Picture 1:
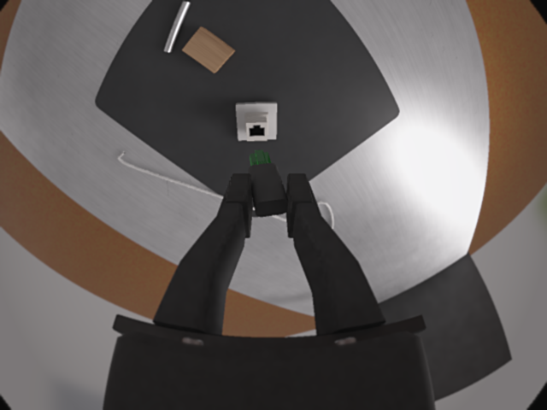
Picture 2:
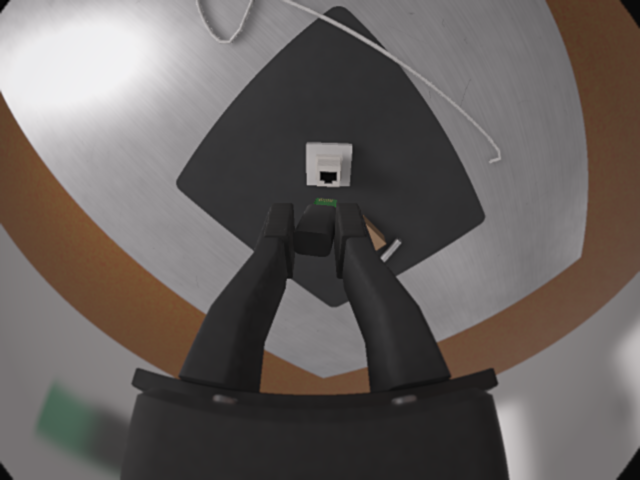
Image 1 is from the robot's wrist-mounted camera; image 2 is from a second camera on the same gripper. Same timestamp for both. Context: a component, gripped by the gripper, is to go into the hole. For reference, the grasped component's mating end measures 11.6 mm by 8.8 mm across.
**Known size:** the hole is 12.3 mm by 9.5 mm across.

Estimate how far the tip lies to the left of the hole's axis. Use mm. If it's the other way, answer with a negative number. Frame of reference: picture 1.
-1.0

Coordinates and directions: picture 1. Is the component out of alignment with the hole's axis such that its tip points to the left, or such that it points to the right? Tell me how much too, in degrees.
Left, 7.2 degrees

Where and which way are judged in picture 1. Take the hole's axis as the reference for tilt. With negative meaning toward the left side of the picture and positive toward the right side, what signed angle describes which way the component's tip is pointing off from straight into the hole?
-7.2°

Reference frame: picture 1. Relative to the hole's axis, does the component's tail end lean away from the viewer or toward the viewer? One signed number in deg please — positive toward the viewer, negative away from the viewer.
-5.9

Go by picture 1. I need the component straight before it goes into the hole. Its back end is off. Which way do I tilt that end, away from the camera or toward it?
Toward the camera.

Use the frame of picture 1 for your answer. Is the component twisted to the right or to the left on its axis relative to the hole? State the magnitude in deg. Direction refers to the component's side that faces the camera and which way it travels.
0.0 degrees

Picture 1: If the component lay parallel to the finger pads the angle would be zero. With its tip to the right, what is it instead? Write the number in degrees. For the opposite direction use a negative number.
-10.5
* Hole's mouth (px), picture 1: (256, 131)
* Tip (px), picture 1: (258, 156)
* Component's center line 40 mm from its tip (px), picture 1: (270, 202)
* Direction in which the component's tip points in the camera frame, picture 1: [-0.18, -0.74, 0.65]
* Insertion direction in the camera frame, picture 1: [-0.06, -0.67, 0.74]
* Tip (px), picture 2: (326, 204)
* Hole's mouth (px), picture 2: (328, 176)
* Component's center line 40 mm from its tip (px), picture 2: (313, 239)
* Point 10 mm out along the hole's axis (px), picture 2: (328, 181)
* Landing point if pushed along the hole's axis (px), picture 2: (327, 176)
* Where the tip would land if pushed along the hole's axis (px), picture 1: (258, 131)
